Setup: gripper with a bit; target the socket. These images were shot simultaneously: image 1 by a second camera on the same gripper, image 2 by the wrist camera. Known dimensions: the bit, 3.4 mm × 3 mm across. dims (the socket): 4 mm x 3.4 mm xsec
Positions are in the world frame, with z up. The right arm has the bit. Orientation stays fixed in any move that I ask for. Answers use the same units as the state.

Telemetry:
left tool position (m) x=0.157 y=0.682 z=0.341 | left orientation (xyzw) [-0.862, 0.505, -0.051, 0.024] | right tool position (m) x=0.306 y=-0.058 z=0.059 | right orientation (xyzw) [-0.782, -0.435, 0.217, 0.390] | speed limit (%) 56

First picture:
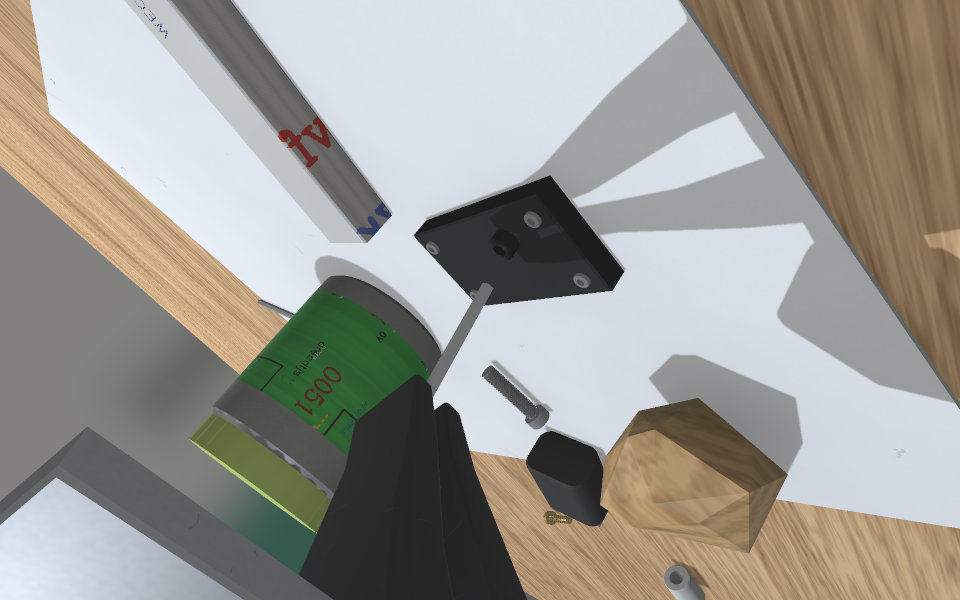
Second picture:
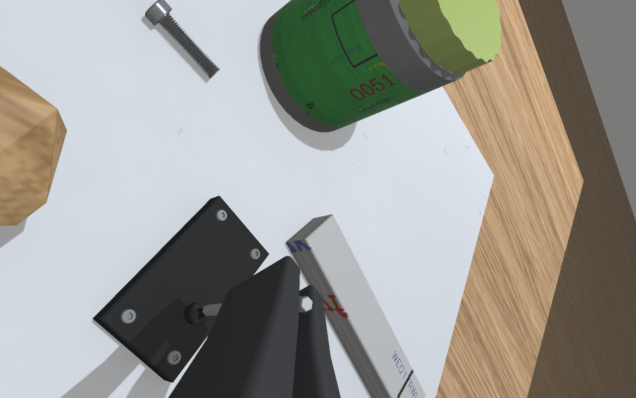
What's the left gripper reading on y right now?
0.682 m
